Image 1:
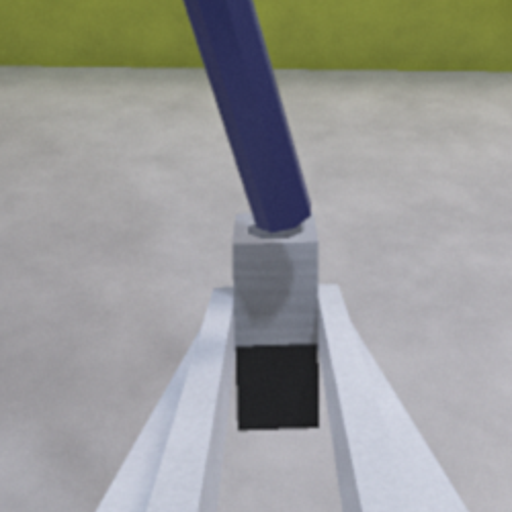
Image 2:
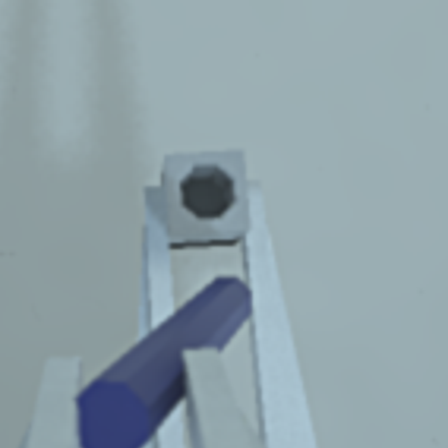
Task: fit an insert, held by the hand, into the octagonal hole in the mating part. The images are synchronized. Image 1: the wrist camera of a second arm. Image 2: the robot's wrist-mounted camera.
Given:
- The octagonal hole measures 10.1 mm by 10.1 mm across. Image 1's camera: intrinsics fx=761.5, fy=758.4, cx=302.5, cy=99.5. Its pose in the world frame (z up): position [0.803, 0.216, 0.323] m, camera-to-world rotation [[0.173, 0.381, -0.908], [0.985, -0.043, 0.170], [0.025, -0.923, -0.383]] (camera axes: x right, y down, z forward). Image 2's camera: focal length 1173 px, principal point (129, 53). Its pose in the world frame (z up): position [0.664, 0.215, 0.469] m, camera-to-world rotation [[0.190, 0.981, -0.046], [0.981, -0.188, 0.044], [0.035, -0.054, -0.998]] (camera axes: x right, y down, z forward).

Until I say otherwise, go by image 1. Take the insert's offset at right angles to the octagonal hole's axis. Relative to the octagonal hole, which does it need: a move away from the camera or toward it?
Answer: away

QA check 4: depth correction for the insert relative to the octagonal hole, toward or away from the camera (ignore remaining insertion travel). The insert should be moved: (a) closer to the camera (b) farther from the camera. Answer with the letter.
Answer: b

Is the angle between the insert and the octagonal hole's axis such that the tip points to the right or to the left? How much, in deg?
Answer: 14 degrees right

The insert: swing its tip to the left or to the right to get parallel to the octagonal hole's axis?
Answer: Left

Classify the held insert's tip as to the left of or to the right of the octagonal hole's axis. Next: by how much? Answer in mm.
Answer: 2 mm right

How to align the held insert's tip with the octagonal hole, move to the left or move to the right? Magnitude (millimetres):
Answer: 2 mm left

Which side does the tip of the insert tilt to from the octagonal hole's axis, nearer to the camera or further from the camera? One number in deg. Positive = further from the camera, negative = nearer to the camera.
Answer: 10

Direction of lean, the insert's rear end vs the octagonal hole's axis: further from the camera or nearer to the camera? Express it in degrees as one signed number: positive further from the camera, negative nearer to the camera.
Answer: -10
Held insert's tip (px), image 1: (284, 215)
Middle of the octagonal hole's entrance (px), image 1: (275, 227)
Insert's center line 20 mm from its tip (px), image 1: (249, 102)
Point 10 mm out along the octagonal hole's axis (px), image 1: (274, 175)
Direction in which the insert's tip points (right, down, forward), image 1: [0.25, 0.90, 0.37]
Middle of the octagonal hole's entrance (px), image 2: (207, 191)
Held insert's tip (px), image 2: (228, 301)
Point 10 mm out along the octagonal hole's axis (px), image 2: (211, 184)
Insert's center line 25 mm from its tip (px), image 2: (203, 325)
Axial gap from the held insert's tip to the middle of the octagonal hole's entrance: 10 mm
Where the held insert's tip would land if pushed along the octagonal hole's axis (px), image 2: (224, 302)
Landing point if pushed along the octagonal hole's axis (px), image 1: (284, 274)
